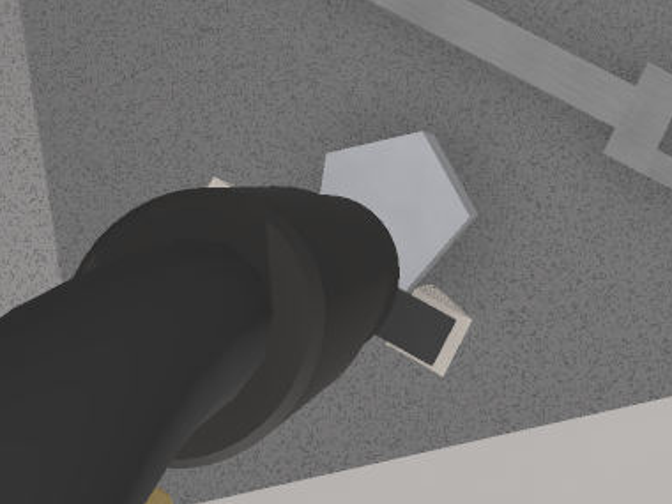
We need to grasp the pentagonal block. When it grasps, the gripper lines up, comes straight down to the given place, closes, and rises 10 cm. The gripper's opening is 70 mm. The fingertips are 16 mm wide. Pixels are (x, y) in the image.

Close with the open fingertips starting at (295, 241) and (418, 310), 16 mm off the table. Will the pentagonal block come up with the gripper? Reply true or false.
true
